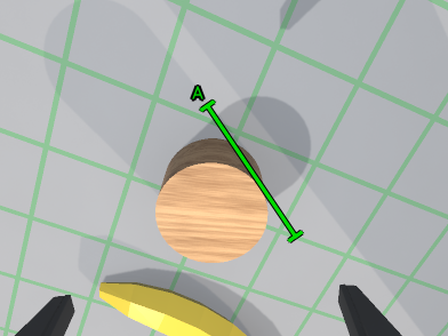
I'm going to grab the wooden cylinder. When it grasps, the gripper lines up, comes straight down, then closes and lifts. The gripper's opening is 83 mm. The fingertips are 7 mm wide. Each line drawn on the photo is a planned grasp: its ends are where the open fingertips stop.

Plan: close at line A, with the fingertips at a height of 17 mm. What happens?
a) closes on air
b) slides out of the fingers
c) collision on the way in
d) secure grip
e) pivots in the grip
b
